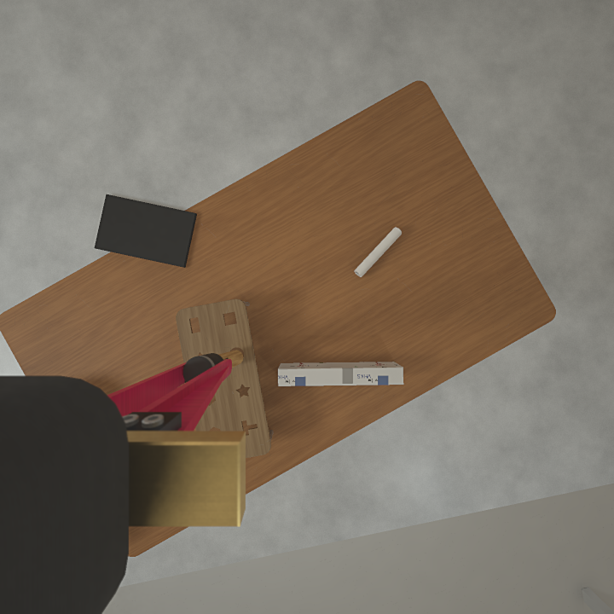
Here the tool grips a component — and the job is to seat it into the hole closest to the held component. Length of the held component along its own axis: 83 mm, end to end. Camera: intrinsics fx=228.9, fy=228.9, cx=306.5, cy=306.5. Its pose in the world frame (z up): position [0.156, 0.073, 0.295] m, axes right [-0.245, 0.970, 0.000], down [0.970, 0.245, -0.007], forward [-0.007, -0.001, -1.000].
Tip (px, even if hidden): (236, 357)
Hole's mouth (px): (236, 354)
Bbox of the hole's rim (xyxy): [229, 347, 244, 362]
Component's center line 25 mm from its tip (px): (227, 360)
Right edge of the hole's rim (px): (244, 354)
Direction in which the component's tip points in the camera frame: [-0.01, 0.11, 0.99]
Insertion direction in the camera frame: [0.00, 0.01, 1.00]

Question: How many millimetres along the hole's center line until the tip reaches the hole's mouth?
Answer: Hard to tell from this far: probably 0 to 18 mm. A closer look would settle it.
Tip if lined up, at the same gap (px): (236, 355)
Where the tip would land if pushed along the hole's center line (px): (236, 357)

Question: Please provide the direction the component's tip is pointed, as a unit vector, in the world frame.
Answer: [0.10, 0.02, -0.99]

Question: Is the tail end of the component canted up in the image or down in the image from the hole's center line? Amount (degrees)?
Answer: 6 degrees up

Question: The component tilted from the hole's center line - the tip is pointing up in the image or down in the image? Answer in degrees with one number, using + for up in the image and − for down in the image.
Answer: -6

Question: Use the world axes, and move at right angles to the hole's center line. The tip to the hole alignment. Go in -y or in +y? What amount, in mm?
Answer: 0 mm

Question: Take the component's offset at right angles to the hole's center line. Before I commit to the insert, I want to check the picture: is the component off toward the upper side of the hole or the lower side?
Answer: It's off toward the lower side in the picture.

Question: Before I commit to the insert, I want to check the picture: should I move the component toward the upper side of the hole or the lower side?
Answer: Move it toward the upper side in the picture.

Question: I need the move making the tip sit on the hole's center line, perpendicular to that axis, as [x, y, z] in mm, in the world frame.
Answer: [-2.5, -0.5, 0.0]
